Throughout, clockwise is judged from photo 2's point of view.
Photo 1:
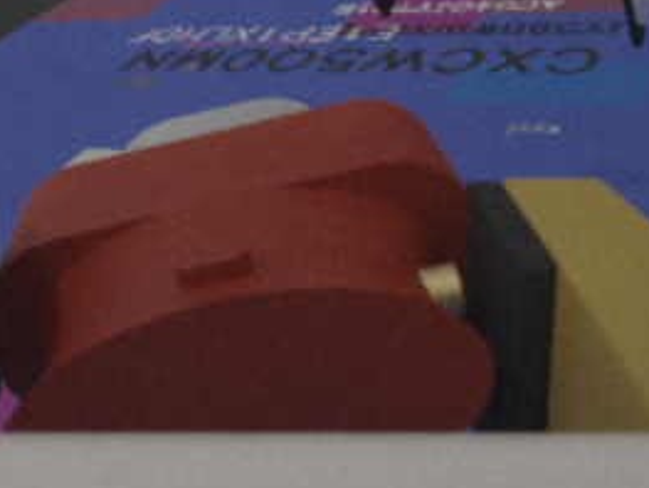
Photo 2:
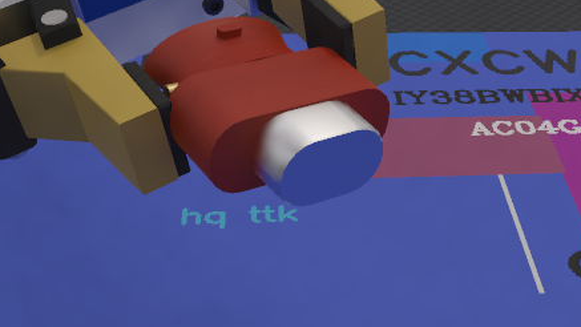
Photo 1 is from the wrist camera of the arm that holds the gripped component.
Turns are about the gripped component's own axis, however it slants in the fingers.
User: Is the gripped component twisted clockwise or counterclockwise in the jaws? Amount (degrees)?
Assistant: Clockwise, 13.4 degrees

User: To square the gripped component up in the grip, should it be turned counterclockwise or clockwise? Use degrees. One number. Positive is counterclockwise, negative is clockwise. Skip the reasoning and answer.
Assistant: 13.4
